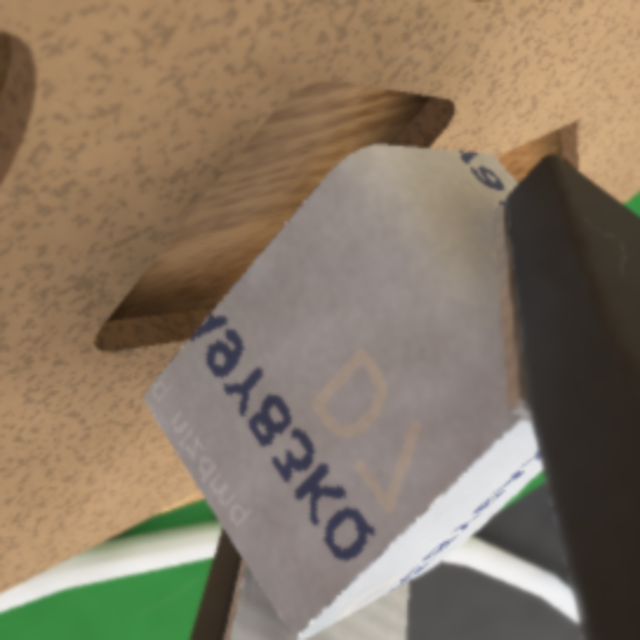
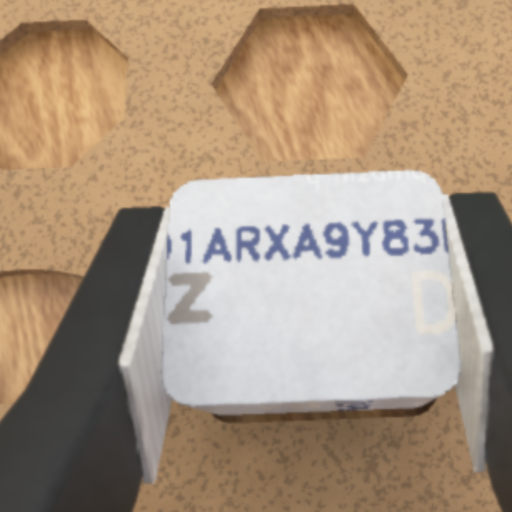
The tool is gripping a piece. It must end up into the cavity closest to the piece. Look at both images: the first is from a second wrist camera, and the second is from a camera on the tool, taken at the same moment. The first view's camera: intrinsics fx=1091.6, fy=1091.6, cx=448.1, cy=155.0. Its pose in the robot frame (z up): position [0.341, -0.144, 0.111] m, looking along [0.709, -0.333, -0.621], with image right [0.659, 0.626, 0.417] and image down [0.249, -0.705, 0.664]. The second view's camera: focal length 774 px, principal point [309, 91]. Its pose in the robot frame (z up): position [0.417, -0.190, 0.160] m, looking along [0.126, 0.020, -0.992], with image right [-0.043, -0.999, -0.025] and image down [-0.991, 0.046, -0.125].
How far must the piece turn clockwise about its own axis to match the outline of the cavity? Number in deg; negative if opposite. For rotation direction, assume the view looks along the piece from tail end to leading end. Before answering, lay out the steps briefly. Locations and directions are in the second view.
Across its leading end, its midline runs from [200, 319] to [430, 310]
Matched to the cavity, that would run from [200, 319] to [430, 310]
So it's rolled about 0°
Final answer: 0
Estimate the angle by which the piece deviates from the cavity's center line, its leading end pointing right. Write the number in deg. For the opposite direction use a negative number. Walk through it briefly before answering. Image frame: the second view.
Leading end at [314, 314]
20 mm back along its center line: [308, 284]
If it were straight, that would be at [308, 284]
The difference has a component of 0.5 px left
At about 9.48 px/mm, that's 0.5 / 9.48 = 0.1 mm
Its tail end leans asin(0.1 / 20) = 0° that way
Final answer: 0
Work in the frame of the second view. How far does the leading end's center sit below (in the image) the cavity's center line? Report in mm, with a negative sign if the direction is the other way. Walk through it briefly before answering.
Leading end at [314, 314], cavity at [318, 322]
Gap along the axis ≈ 6.2 mm
Pushed straight in, it lands at [316, 321]
Its miss has a component of 0.3 px up in the image
Scale that way ≈ 7.56 px/mm
Offset = 0.3 / 7.56 = 0.0 mm
Final answer: 0.0
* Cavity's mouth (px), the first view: [284, 222]
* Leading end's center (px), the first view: [327, 274]
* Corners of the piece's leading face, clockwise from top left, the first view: [353, 141], [505, 153], [308, 370], [128, 410]
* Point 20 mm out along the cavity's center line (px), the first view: [422, 408]
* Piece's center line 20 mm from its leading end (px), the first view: [473, 470]
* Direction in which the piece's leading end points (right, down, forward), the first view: [-0.60, -0.71, 0.38]
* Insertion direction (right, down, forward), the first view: [-0.60, -0.71, 0.38]
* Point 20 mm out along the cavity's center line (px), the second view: [313, 295]
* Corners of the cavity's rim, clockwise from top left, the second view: [206, 238], [424, 229], [442, 415], [202, 424]
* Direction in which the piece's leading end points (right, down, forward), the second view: [0.04, 0.42, 0.91]
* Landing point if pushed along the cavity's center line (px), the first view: [286, 220]
